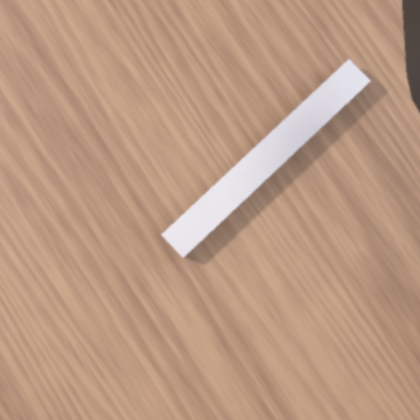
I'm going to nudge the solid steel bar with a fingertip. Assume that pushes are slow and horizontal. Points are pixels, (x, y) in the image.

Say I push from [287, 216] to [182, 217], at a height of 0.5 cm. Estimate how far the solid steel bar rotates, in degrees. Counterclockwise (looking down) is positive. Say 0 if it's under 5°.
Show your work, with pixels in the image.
In the image, it goes mostly left.
The center of mass is at [266, 158].
The push's line passes below the center of mass.
Pushing left, below the center of mass, turns it clockwise.
Answer: -17
